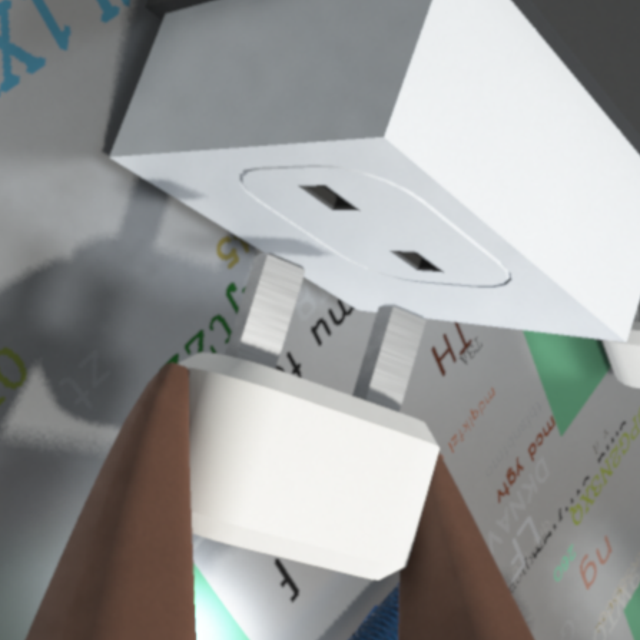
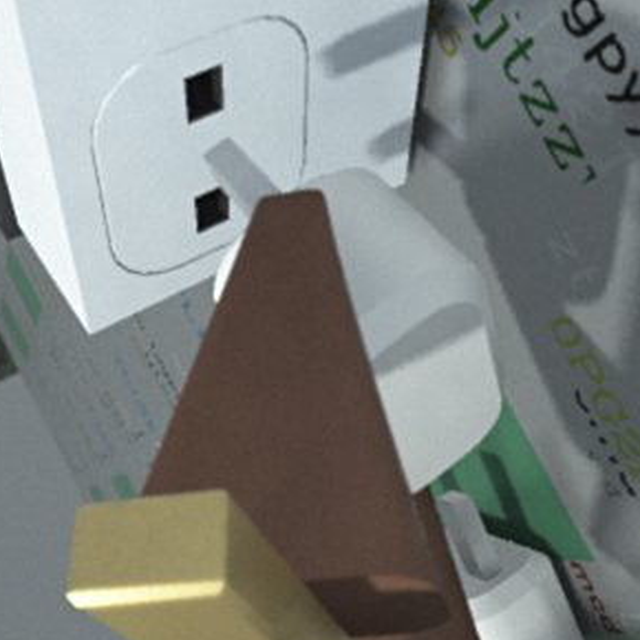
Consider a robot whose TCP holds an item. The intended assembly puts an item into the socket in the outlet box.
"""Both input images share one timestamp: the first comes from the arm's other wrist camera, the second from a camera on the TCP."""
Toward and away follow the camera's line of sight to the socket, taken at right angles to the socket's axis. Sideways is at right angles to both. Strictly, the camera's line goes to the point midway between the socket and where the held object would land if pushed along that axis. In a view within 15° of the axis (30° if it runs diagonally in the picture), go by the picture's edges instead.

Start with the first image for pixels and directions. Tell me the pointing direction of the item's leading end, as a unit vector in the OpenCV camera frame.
[0.29, -0.95, 0.08]
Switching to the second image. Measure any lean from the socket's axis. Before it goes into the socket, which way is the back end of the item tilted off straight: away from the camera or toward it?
The back end is tilted 3° toward the camera.
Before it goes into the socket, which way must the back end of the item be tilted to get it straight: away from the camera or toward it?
The back end must be tilted 3° away from the camera.
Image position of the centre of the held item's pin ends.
(246, 208)
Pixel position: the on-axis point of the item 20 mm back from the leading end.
(331, 301)
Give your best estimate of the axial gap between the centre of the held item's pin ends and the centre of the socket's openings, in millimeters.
10 mm
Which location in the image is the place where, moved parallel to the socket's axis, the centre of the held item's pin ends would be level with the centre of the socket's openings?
(210, 165)
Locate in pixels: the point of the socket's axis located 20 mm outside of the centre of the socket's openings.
(287, 247)
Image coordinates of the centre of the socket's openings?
(208, 154)
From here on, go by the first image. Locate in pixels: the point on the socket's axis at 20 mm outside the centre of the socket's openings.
(331, 355)
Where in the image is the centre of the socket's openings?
(375, 231)
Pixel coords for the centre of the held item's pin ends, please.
(344, 285)
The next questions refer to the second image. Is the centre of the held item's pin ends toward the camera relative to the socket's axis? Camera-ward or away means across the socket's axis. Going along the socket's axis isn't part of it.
No
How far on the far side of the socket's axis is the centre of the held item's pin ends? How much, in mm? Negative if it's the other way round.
2
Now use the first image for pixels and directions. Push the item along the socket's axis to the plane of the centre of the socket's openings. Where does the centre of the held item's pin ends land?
(365, 225)
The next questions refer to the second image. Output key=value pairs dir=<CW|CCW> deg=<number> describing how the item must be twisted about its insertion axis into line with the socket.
dir=CW deg=16
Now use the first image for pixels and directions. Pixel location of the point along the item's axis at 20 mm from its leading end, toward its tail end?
(305, 416)
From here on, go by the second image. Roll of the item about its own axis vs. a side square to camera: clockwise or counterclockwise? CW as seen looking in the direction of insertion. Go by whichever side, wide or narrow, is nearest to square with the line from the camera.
Clockwise
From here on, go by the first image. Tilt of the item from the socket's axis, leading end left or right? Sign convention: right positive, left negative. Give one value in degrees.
-3
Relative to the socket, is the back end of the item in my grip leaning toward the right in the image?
Yes
